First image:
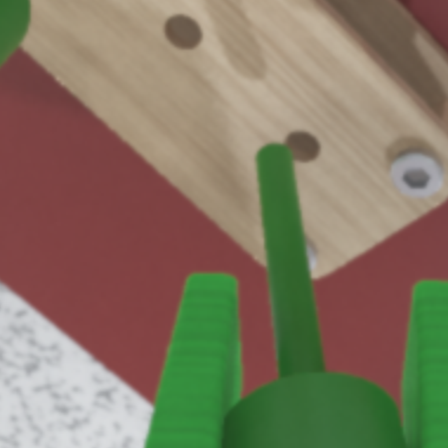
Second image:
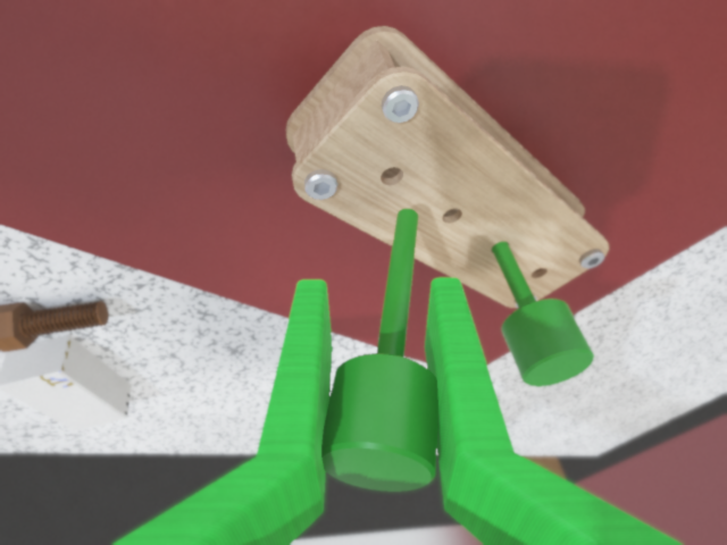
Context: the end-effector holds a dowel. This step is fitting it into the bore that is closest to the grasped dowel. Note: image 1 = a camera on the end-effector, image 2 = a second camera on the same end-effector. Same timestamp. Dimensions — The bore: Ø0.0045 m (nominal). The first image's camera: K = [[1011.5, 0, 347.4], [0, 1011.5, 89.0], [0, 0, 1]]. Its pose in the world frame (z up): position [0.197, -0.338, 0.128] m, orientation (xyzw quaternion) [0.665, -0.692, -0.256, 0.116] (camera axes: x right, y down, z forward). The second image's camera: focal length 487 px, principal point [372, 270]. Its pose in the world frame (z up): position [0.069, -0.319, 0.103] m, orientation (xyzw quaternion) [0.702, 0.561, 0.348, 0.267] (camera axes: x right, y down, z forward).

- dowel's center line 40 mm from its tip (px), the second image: [382, 412]
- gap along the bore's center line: 8 mm
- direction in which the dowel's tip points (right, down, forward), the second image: [0.13, -0.73, 0.66]
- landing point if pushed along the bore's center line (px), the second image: [398, 189]
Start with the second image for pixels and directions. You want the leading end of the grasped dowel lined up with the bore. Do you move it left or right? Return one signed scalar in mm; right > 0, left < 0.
0
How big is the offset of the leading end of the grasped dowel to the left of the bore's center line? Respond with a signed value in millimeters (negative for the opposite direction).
0
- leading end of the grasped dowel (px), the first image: [273, 157]
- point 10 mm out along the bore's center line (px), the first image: [281, 197]
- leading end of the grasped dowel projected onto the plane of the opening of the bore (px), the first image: [290, 119]
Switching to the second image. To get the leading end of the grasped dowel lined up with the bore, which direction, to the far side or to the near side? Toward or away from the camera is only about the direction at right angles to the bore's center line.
near side
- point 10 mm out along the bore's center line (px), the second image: [403, 212]
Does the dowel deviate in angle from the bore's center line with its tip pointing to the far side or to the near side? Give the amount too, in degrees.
far side, 9°
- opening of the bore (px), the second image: [392, 176]
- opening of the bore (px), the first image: [301, 146]
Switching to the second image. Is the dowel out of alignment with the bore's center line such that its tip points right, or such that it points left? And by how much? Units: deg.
right, 17°
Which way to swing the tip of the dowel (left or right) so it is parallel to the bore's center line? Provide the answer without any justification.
left
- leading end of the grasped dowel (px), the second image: [407, 216]
